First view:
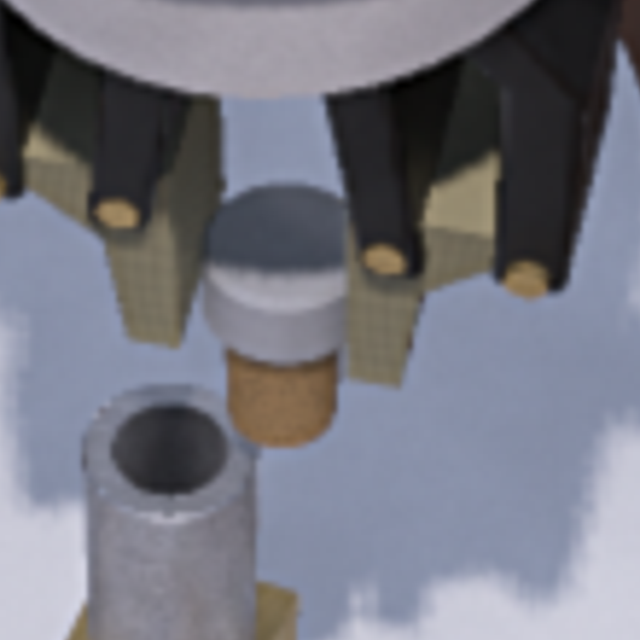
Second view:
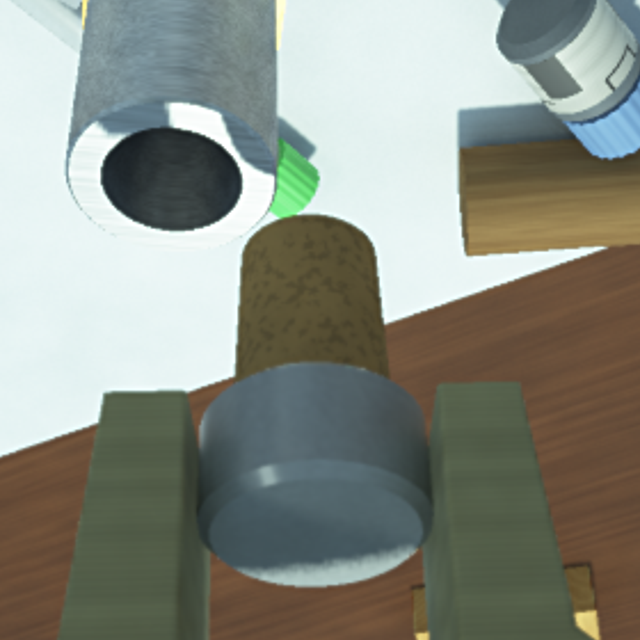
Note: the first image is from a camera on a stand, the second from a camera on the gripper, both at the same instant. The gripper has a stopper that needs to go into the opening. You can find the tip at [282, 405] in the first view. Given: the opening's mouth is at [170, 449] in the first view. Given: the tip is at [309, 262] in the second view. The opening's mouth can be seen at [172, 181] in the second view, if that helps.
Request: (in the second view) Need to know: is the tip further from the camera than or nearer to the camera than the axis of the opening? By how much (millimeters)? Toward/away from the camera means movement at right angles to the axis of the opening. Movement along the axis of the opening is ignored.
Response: Nearer, 1.5 mm
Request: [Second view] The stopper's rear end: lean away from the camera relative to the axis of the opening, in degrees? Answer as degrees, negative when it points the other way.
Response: 0
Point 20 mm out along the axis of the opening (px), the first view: [169, 342]
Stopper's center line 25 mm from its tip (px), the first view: [284, 266]
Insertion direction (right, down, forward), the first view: [0.07, 0.59, 0.81]
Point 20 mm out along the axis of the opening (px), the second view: [162, 338]
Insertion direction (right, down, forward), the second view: [-0.03, -0.81, 0.58]
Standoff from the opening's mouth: 11.6 mm
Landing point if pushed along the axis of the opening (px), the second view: [306, 175]
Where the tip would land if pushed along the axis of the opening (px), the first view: [280, 466]
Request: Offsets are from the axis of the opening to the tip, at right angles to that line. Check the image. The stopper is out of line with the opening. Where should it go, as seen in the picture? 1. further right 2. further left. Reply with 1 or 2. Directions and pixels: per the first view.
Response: 2
